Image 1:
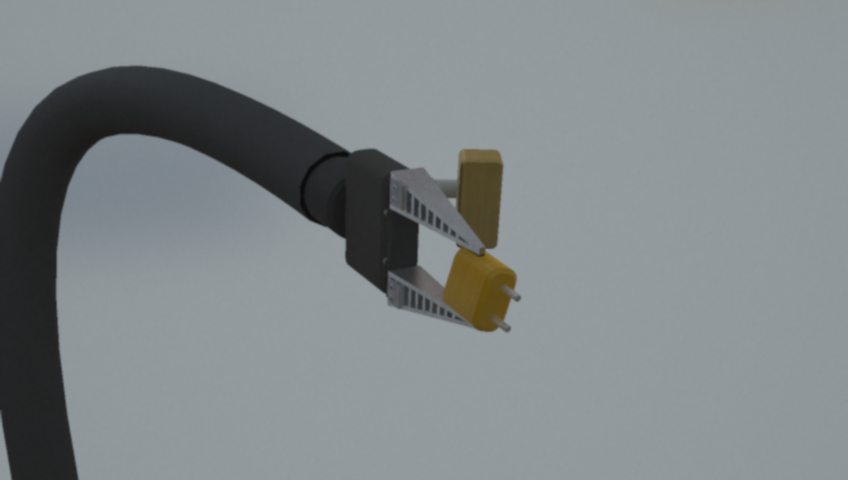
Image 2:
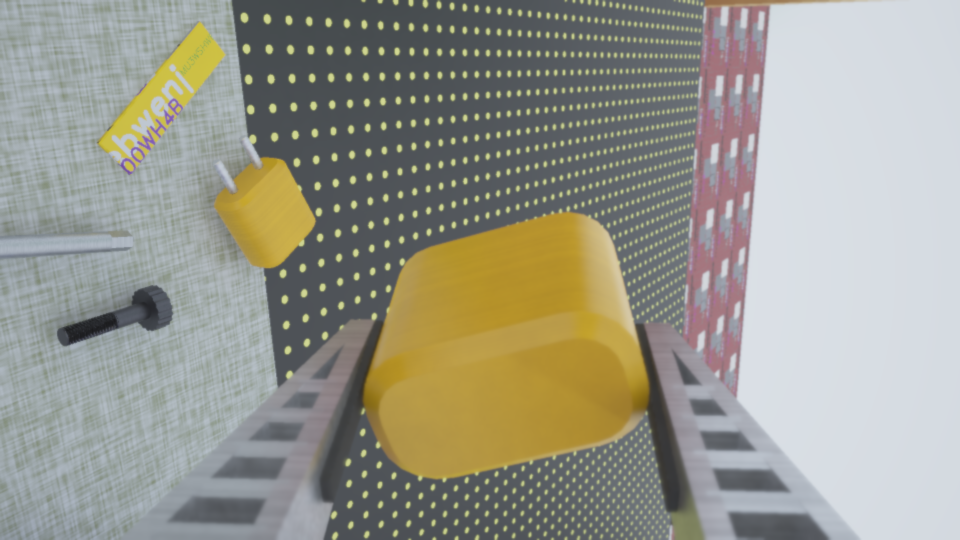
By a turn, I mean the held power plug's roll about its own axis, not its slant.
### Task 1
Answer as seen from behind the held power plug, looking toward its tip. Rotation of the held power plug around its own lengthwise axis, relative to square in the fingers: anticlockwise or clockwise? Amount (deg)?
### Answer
Anticlockwise, 16°
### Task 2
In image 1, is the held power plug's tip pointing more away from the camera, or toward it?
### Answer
Toward
